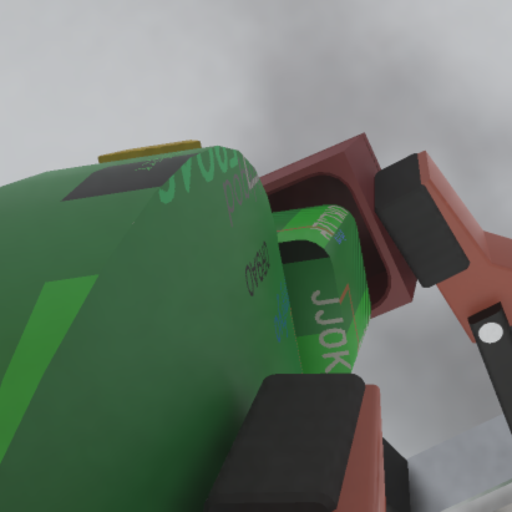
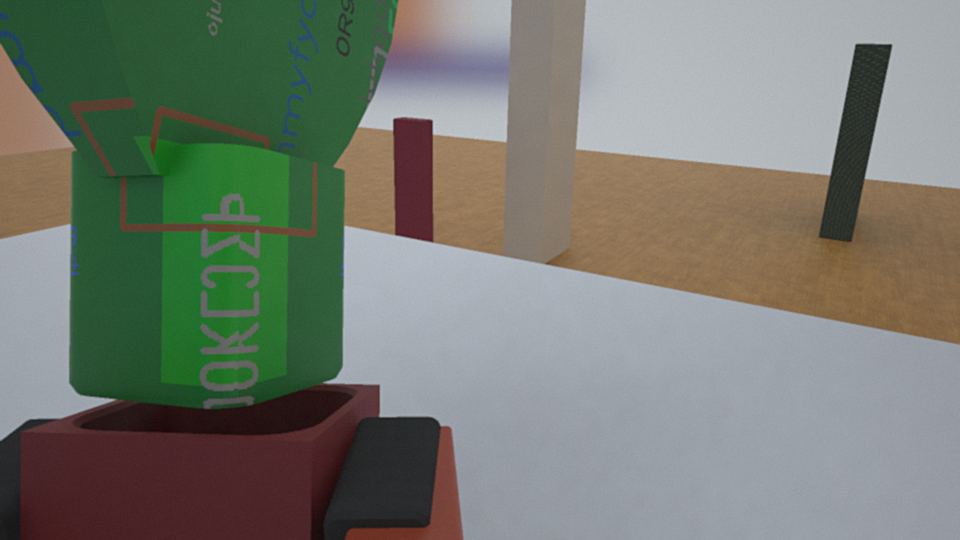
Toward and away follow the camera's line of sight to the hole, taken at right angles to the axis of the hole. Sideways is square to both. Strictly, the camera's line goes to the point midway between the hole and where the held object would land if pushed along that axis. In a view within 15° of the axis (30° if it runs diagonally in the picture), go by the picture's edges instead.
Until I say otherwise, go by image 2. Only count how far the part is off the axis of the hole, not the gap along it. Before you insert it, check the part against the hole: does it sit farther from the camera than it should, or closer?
Closer

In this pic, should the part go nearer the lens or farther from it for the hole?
Farther

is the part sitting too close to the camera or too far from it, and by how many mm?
too close to the camera, 1 mm

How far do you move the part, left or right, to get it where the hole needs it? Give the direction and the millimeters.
2 mm right

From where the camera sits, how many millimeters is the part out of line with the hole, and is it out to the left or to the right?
2 mm, to the left
